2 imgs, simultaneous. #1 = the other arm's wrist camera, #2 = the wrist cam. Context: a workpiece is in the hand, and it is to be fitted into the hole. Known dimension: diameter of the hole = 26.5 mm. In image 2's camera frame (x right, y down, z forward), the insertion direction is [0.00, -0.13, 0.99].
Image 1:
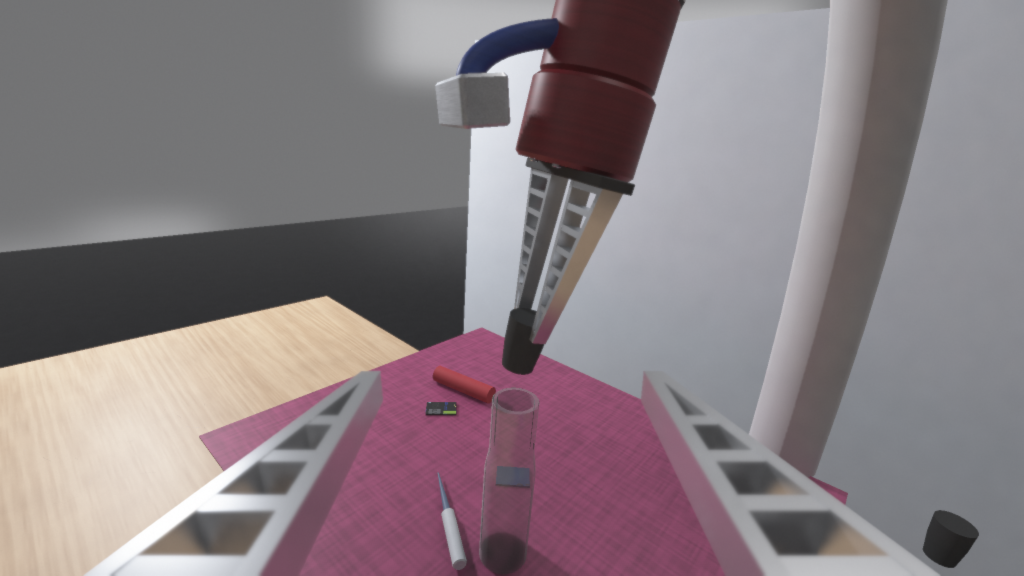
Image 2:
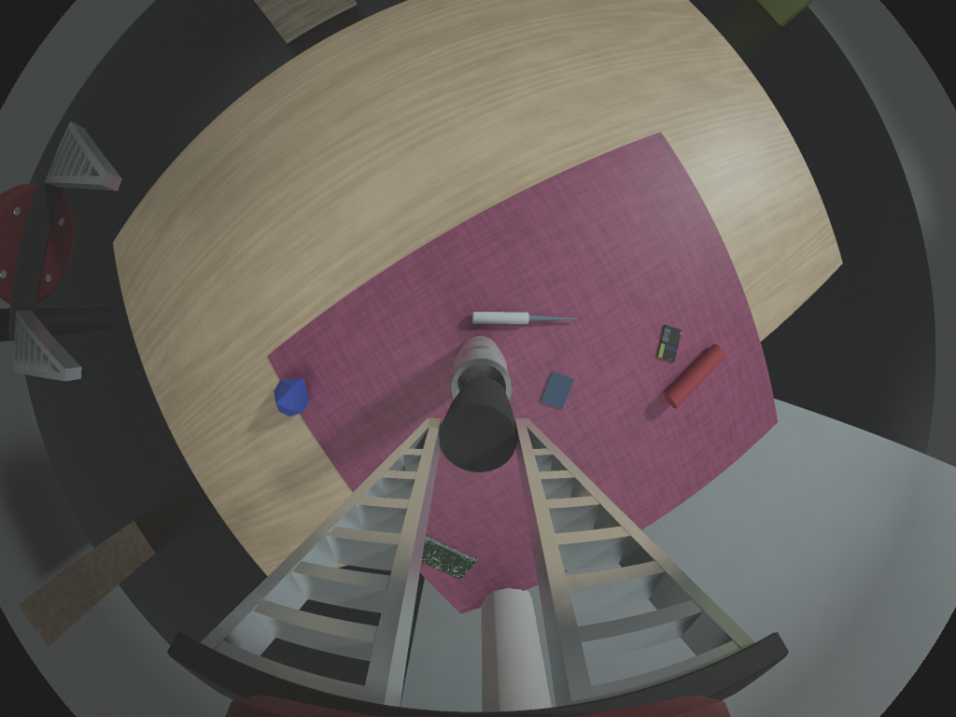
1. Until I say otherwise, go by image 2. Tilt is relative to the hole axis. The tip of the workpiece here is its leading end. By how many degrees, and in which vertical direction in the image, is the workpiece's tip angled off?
9° up
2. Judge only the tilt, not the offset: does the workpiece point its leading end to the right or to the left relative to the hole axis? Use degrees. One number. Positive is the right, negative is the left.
4
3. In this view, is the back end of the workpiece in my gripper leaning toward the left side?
Yes
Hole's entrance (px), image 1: [515, 400]
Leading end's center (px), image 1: [517, 365]
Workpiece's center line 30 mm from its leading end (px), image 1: [528, 326]
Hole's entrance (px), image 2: [481, 388]
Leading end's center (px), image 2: [482, 399]
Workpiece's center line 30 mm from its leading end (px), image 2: [478, 431]
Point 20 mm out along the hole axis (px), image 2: [481, 397]
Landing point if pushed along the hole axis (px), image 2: [482, 387]
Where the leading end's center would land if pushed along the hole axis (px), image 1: [514, 399]
